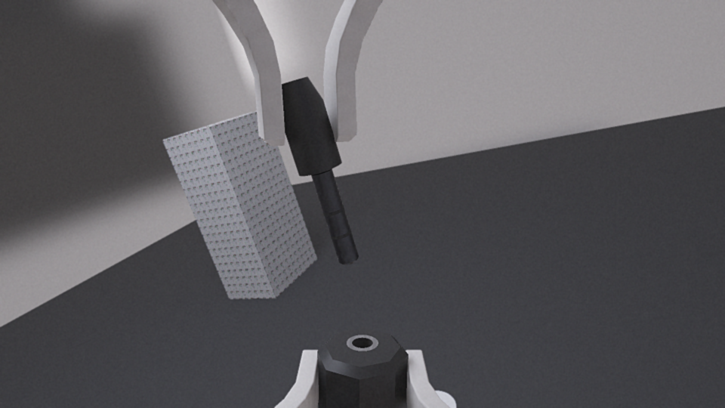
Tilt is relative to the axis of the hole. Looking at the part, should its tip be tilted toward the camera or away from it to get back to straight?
toward

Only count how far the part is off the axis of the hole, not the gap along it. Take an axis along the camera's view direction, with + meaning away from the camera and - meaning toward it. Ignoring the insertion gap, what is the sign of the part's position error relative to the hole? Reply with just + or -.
-

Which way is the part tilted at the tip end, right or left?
Right

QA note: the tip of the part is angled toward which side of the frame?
Right

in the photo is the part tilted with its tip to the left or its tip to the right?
right

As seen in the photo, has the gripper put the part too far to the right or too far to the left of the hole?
It has put it too far to the left.
